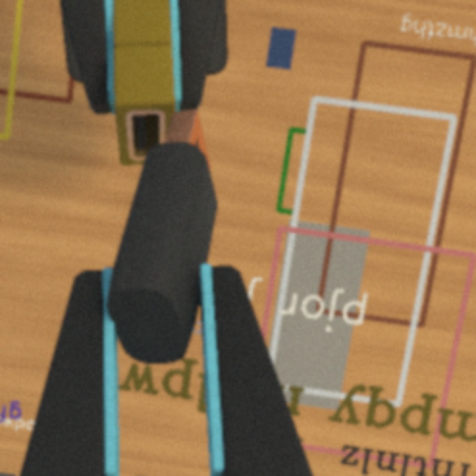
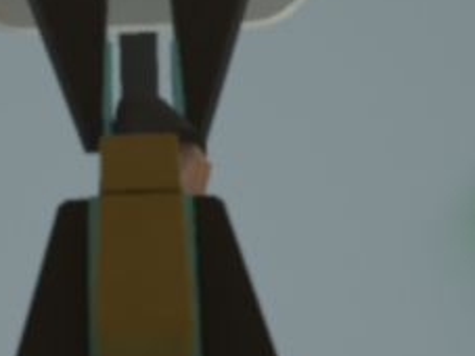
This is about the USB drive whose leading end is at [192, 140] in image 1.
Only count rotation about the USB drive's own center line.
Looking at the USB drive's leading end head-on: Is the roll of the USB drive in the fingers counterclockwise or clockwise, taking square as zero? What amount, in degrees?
13° clockwise
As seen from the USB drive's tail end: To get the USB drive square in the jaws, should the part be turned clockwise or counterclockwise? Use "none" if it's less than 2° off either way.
Clockwise
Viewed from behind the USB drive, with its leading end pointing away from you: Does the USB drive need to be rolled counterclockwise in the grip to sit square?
No
